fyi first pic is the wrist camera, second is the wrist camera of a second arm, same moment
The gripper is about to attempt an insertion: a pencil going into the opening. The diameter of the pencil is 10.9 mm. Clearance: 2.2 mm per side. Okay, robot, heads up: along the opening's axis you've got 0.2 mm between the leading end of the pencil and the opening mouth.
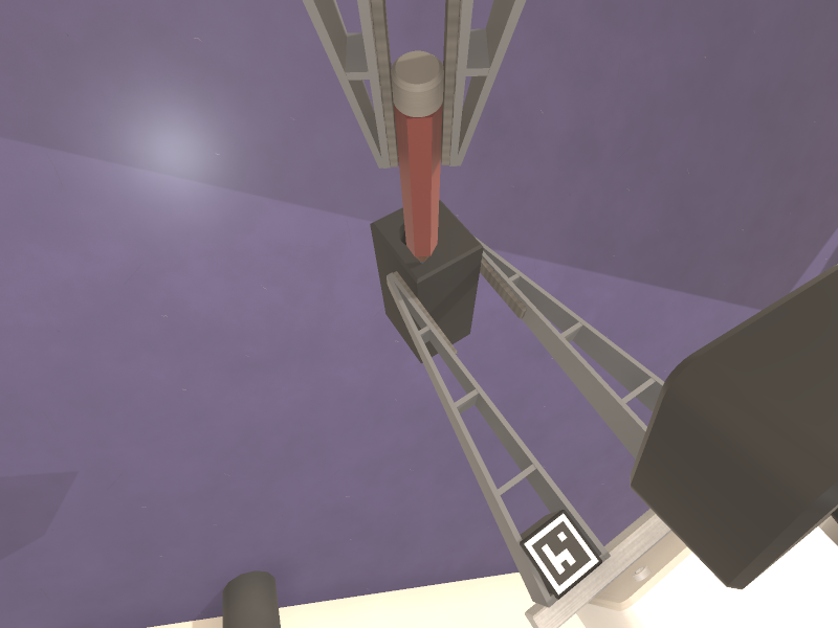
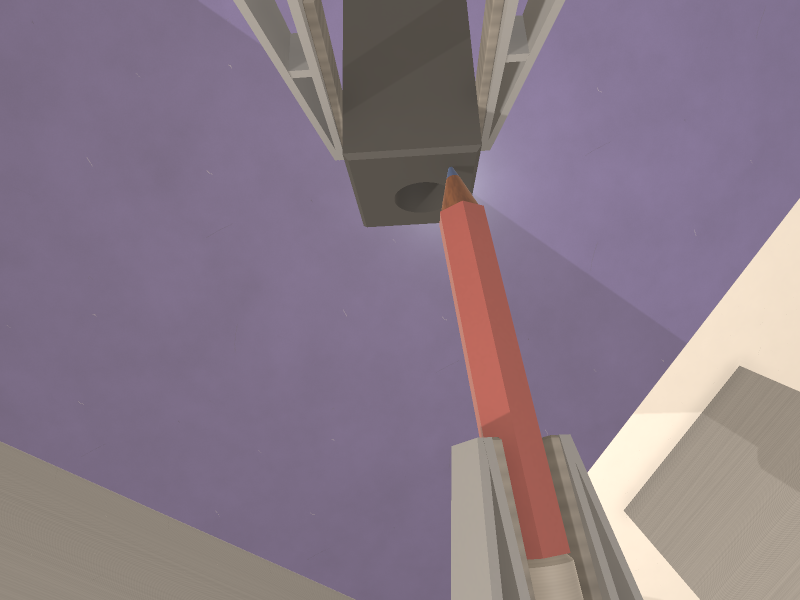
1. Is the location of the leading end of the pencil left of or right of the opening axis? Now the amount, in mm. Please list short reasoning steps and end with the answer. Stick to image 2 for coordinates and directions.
Leading end at [450, 168], opening at [423, 198]
Gap along the axis ≈ 0.2 mm
Pushed straight in, it lands at [450, 167]
Its miss has a component of 29.2 px right
Scale that way ≈ 4.05 px/mm
Offset = 29.2 / 4.05 = 7.2 mm
So: right, 7.2 mm
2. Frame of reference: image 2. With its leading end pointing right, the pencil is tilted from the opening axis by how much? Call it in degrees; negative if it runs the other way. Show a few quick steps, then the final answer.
Leading end at [450, 168]
50 mm back along its center line: [495, 375]
If it were straight, that would be at [468, 385]
The difference has a component of 25.8 px right
At about 5.29 px/mm, that's 25.8 / 5.29 = 4.9 mm
Its rear end leans asin(4.9 / 50) = 6° that way, so its leading end points left
So: -6
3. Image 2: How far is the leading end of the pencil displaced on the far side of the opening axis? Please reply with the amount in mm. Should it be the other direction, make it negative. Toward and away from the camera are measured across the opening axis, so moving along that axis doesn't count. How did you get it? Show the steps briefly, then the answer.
Image 2: leading end at [450, 168], opening at [423, 198]
Image 1: leading end at [422, 262], opening at [417, 232]
Let g be the gap along the axis, d the offset away from image 2's camera, and s the offset to the right in image 2
s ≈ 7.2 mm
In image 2 it looks -6.3 mm out along the axis: 0.86 g + 0.5 d - 0.02 s = -6.3
In image 1 it looks 1.3 mm across the axis (right is positive): -0.56 d - 0.83 s = 1.3
Solving: g = 0.4 mm, d = -13.0 mm
So: -13.0
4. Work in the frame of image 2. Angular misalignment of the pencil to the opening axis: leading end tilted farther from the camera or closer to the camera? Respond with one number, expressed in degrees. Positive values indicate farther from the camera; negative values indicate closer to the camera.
8
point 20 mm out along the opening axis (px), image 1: [416, 196]
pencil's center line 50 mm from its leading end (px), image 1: [420, 181]
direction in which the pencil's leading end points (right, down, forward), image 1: [0.02, 0.34, 0.94]
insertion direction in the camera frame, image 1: [0.03, 0.50, 0.87]
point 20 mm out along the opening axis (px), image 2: [427, 269]
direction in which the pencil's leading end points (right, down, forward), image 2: [-0.12, -0.89, 0.44]
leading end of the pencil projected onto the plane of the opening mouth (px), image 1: [422, 262]
